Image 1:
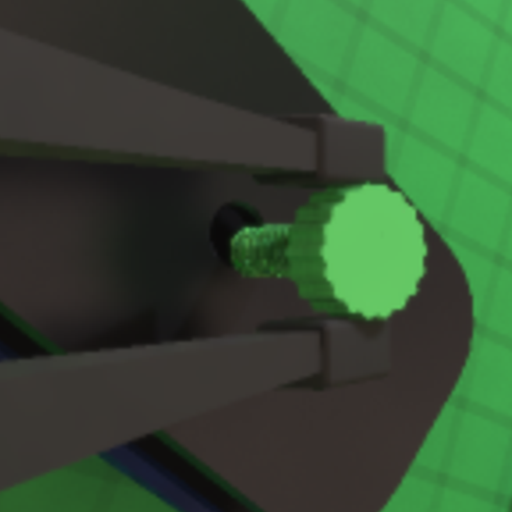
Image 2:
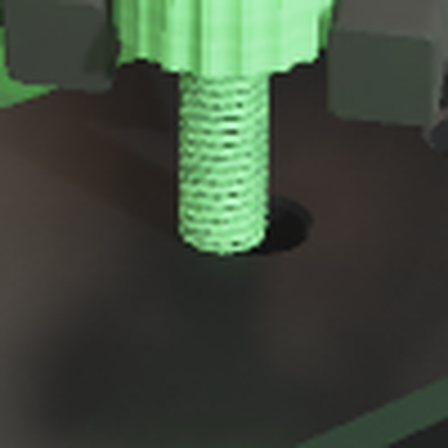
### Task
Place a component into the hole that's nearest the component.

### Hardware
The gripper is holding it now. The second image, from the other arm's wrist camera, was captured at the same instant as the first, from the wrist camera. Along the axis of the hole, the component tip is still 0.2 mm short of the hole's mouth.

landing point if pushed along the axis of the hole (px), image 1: [250, 252]
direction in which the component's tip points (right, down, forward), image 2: [-0.01, 0.82, 0.57]
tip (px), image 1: [251, 252]
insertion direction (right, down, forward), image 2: [-0.01, 0.82, 0.57]
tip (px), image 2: [221, 230]
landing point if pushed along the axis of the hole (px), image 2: [221, 232]
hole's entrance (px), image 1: [238, 234]

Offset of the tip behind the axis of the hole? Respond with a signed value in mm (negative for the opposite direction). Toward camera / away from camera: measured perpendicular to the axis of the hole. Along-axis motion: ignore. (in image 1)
+2

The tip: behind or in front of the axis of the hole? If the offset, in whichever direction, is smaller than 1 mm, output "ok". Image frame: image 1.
behind
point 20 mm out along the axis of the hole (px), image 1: [323, 231]
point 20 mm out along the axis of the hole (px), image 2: [262, 26]
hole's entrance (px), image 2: [256, 223]
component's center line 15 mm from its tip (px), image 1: [313, 251]

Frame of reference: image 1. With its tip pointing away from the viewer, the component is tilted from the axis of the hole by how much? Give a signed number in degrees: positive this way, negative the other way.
0
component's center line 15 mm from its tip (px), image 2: [224, 83]

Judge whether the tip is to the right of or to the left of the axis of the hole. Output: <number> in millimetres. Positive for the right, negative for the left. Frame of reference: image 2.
-3
